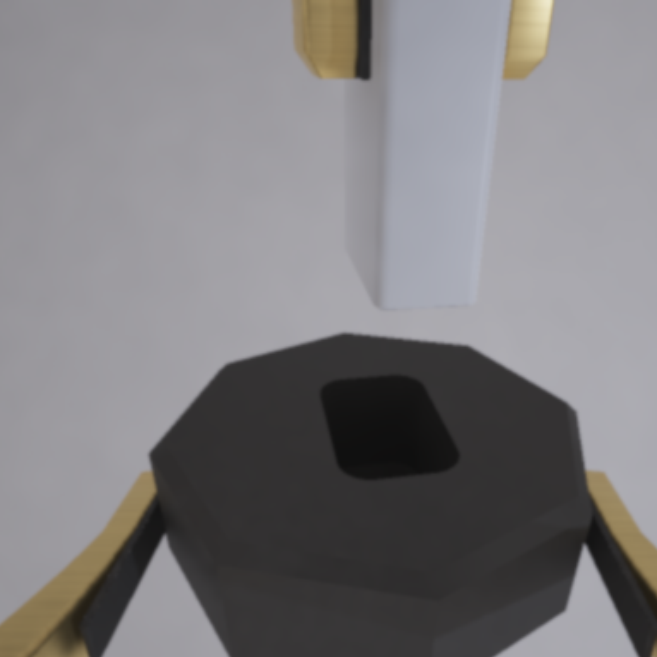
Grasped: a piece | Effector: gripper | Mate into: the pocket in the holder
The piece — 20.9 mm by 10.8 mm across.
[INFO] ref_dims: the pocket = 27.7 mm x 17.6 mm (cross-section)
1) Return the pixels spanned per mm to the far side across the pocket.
3.6
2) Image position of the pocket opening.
(384, 420)
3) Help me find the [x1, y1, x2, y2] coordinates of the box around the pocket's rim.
[320, 374, 459, 480]
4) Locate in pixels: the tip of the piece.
(403, 273)
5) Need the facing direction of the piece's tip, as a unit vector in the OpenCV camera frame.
[-0.03, 0.84, 0.54]
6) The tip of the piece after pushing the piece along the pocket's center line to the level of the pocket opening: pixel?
(394, 464)
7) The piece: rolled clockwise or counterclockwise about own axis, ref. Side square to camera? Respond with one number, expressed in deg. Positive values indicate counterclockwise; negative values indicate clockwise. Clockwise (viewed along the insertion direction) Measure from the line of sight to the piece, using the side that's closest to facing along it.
15
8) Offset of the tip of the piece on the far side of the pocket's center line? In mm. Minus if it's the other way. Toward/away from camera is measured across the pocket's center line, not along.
-10.9
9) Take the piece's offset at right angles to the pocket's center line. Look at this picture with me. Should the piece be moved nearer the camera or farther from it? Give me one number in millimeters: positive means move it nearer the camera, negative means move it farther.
-10.9 mm
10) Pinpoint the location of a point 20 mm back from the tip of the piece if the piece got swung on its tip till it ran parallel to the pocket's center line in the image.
(412, 76)
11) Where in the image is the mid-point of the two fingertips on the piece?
(420, 76)
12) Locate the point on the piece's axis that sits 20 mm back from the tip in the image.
(413, 76)
